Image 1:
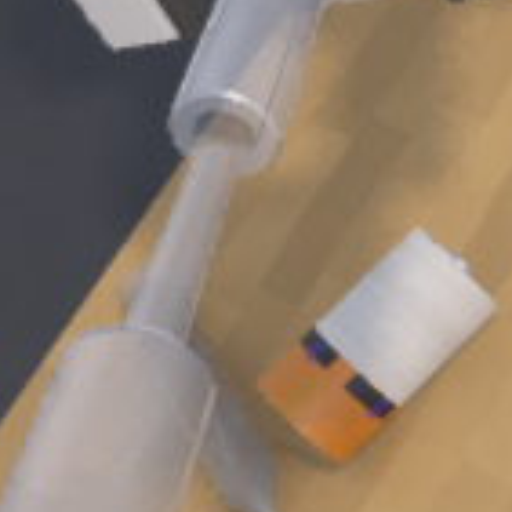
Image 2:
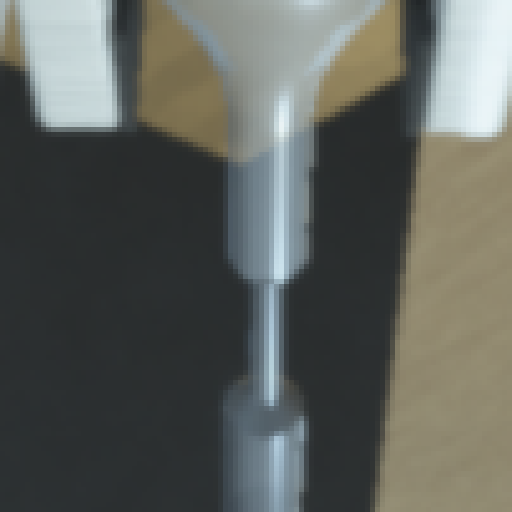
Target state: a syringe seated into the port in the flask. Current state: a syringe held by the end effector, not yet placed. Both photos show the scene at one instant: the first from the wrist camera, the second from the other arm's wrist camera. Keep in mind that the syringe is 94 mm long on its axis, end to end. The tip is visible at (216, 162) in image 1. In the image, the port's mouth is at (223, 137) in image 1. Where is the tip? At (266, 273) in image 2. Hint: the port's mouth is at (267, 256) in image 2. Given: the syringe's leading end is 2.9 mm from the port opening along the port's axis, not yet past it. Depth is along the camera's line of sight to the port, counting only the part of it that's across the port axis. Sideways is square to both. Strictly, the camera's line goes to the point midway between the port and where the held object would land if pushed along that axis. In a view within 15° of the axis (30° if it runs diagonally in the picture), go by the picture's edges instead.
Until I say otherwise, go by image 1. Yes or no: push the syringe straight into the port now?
Yes. It's lined up and straight, so guide it straight in.
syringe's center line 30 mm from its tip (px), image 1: (111, 453)
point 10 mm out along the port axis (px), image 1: (194, 218)
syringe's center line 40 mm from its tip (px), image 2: (262, 484)
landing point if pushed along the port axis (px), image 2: (267, 254)
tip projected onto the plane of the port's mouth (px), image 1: (224, 139)
